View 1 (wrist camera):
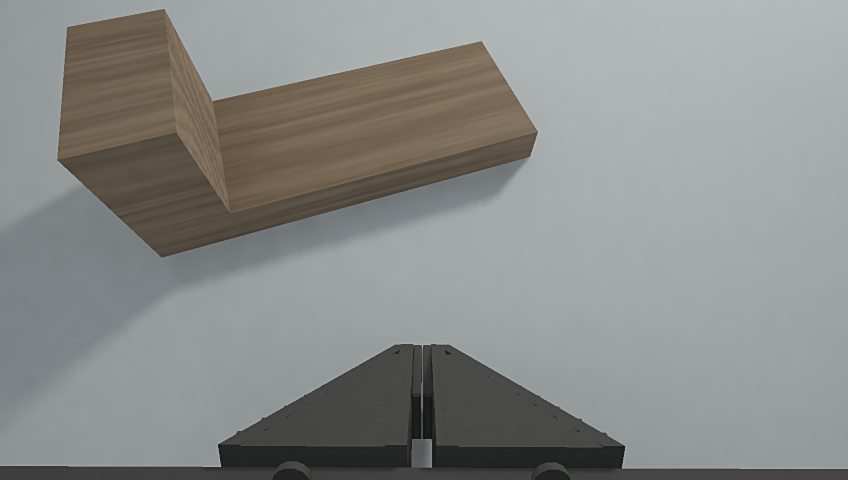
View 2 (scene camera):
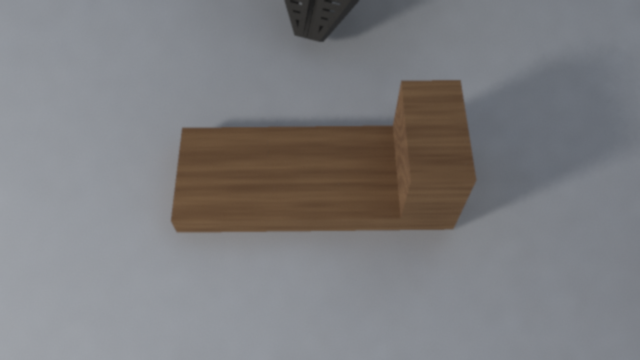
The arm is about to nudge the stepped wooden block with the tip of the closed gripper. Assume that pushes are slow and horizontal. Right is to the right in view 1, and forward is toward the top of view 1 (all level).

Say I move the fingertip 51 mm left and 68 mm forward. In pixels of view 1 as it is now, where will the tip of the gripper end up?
(262, 149)

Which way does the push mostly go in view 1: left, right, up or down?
up

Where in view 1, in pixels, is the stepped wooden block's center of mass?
(280, 133)

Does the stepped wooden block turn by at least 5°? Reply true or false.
true

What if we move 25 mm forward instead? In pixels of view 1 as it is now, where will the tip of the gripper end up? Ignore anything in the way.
(422, 272)

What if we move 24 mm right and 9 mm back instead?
(527, 403)
